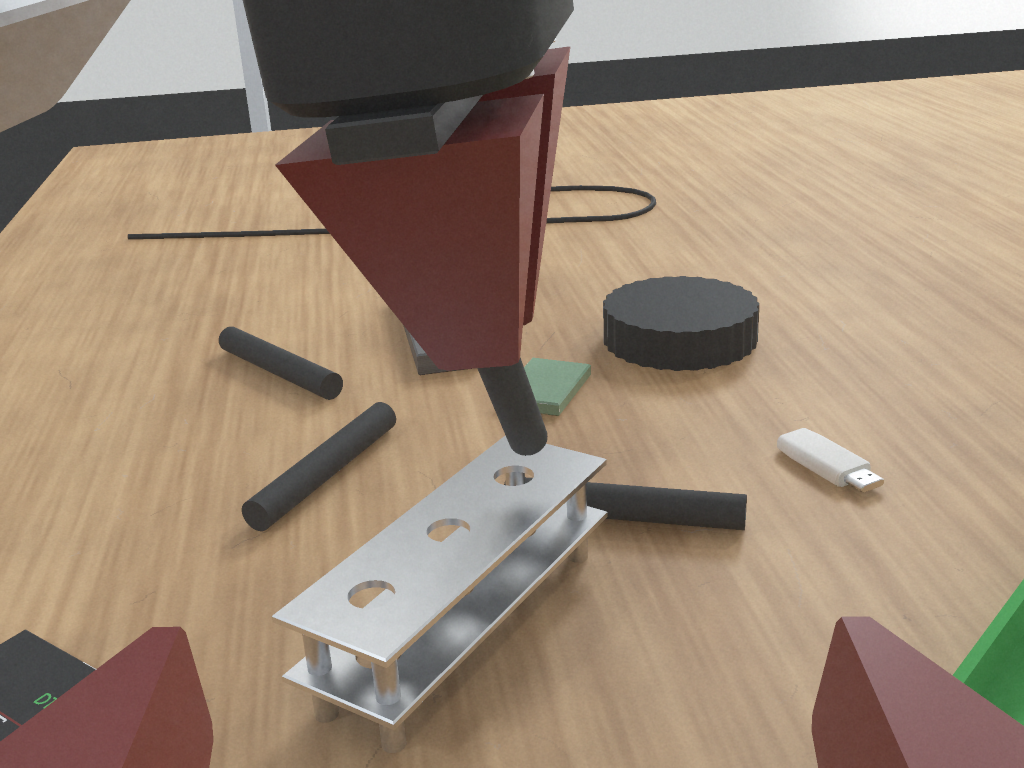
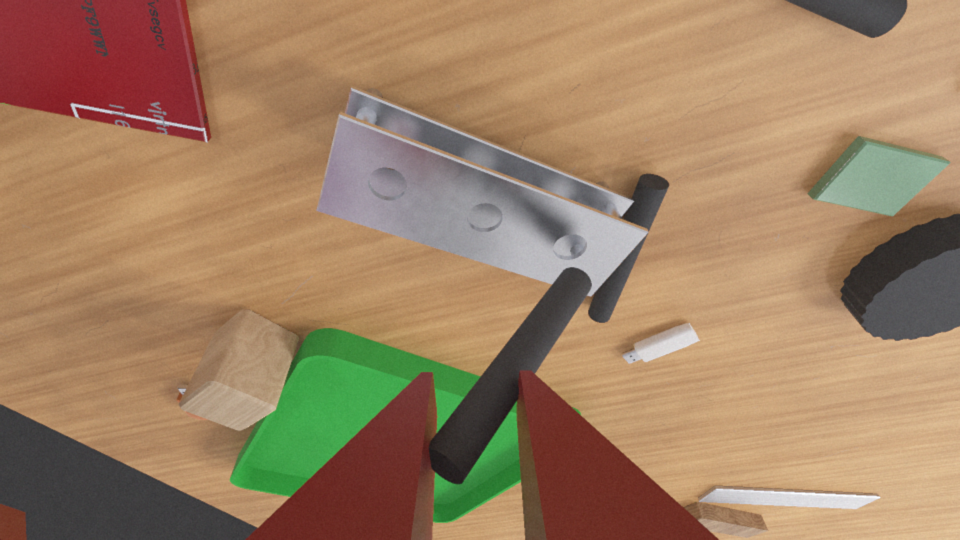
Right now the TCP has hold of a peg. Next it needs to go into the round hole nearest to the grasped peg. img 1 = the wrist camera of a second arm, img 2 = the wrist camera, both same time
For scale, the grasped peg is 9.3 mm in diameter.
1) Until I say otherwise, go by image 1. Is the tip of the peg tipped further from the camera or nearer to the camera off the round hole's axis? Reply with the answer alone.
Further
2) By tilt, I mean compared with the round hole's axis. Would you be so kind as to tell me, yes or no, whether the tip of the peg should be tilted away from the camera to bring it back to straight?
No
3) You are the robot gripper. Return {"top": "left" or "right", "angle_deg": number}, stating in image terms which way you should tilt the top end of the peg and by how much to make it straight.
{"top": "right", "angle_deg": 9.6}
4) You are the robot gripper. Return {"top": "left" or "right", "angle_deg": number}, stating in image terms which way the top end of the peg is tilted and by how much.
{"top": "left", "angle_deg": 9.6}
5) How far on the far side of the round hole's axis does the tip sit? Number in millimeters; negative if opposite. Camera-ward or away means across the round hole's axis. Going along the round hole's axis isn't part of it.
-0.2
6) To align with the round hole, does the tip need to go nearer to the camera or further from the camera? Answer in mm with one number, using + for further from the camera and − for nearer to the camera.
0.2
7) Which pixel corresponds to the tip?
(528, 438)
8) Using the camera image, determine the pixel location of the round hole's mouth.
(513, 475)
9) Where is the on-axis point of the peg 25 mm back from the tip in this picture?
(506, 382)
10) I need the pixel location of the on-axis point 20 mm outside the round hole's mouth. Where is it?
(509, 400)
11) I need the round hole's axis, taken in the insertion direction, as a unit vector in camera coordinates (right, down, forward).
[0.05, 0.90, 0.43]
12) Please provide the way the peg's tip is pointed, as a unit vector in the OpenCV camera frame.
[0.20, 0.52, 0.83]
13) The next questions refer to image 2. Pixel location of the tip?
(575, 281)
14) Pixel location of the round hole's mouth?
(570, 247)
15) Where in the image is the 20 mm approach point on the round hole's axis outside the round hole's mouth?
(583, 298)
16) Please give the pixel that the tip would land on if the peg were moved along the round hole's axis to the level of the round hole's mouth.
(569, 257)
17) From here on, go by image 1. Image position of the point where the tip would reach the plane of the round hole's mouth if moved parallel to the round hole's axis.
(529, 475)
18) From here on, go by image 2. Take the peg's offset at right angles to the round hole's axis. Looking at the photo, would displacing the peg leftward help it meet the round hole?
No
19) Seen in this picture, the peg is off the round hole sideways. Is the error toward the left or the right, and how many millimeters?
Toward the left, 0.8 mm
